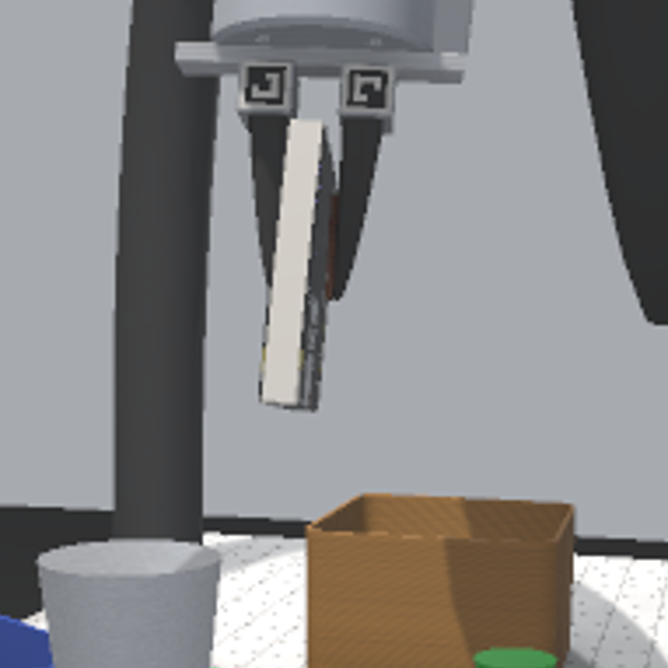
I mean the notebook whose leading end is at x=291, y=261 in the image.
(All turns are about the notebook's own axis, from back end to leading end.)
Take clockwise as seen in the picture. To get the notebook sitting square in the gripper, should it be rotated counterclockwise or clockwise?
counterclockwise
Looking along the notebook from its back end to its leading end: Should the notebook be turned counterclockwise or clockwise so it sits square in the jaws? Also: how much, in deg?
clockwise, 2°
